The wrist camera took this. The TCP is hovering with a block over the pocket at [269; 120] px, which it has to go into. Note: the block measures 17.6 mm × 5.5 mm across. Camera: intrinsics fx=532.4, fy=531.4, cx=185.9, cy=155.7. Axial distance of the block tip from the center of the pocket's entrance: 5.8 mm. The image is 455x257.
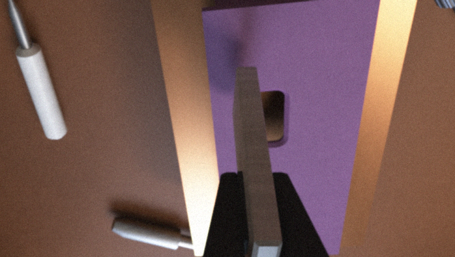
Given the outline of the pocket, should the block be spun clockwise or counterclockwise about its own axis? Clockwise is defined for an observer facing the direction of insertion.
Counterclockwise
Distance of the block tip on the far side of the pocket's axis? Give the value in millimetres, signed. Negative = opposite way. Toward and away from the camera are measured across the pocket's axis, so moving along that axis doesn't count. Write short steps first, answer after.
Tip at [243, 90], pocket at [269, 120]
Gap along the axis ≈ 5.8 mm
Pushed straight in, it lands at [242, 77]
Its miss has a component of 46.5 px to the near side
Scale that way ≈ 2.61 px/mm
Offset = 46.5 / 2.61 = 17.8 mm
Final answer: -17.8
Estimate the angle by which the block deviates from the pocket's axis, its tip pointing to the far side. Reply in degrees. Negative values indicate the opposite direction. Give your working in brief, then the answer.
Tip at [243, 90]
50 mm back along its center line: [261, 243]
If it were straight, that would be at [261, 241]
The difference has a component of 2.8 px to the far side
At about 2.76 px/mm, that's 2.8 / 2.76 = 1.0 mm
Its back end leans asin(1.0 / 50) = 1° that way, so its tip points to the near side
Final answer: -1
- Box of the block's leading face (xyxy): [235, 67, 253, 111]
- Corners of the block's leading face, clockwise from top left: [239, 67], [253, 67], [248, 111], [235, 111]
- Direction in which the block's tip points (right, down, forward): [0.00, -0.73, 0.68]
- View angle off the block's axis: 40 degrees
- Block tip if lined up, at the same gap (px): [271, 133]
